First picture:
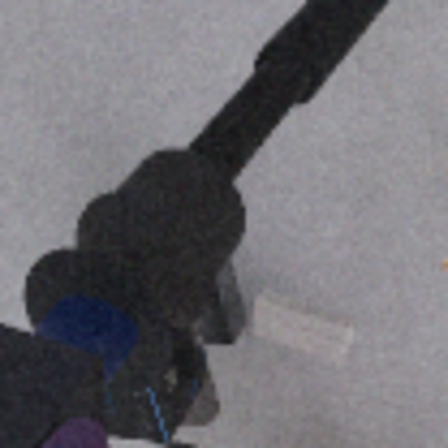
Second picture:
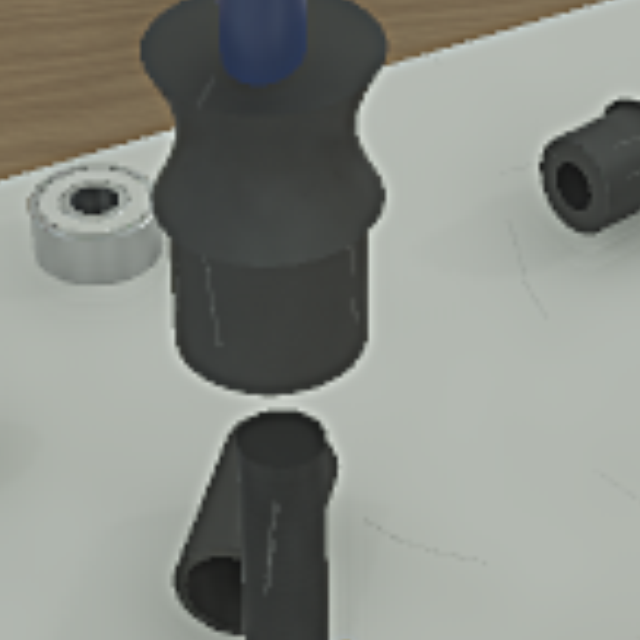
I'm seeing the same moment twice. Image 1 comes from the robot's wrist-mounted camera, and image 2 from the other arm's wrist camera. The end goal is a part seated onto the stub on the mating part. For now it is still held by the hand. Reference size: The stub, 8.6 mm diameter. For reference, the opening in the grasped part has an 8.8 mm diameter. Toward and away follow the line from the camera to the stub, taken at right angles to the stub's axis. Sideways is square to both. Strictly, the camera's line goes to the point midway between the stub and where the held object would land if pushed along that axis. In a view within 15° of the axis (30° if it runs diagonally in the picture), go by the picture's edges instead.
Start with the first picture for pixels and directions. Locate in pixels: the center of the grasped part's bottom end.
(188, 205)
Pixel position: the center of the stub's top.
(202, 173)
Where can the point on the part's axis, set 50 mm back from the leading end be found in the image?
(22, 420)
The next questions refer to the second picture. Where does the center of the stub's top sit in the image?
(281, 438)
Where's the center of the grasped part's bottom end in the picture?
(271, 336)
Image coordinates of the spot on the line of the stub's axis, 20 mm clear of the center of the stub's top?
(277, 265)
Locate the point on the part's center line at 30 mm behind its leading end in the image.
(263, 46)
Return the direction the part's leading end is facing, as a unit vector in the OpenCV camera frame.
[0.01, 0.69, 0.73]
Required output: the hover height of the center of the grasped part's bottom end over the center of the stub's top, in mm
10.4 mm
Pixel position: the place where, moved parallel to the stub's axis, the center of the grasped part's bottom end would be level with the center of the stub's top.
(274, 423)
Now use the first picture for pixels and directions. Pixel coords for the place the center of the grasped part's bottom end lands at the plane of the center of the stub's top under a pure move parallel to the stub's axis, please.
(215, 171)
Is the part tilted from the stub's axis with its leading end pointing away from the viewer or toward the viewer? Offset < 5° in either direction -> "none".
none
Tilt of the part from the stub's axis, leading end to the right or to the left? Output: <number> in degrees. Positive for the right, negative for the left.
0
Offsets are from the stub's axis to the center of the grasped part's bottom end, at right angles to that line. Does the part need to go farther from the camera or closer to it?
Farther from the camera, by 1.9 mm.
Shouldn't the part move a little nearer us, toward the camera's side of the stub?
No
